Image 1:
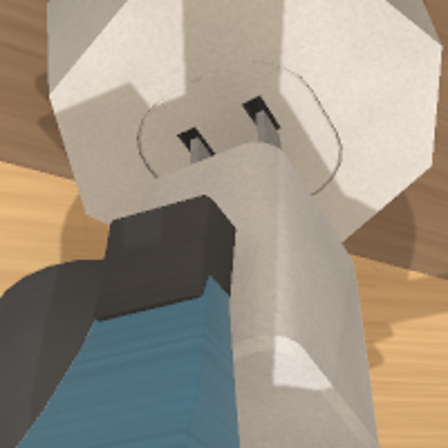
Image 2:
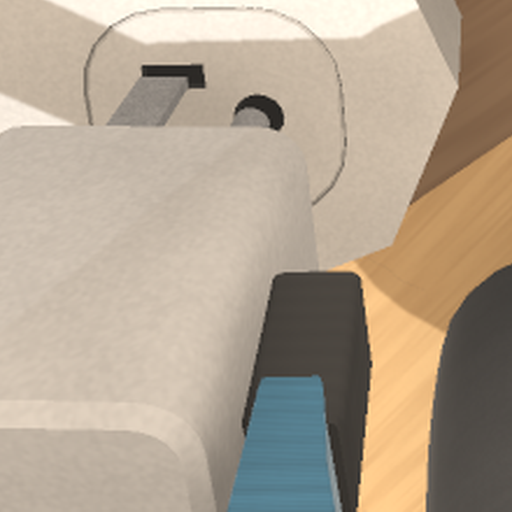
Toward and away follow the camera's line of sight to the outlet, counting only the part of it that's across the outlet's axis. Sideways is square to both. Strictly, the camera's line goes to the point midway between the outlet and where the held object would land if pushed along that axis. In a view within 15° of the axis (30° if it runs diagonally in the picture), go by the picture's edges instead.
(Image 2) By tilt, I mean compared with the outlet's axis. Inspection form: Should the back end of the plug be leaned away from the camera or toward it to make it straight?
The back end should be leaned 6° toward the camera.
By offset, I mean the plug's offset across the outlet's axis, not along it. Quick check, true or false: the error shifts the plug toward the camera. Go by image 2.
True
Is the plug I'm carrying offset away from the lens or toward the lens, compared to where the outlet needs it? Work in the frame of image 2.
It's offset toward the lens.
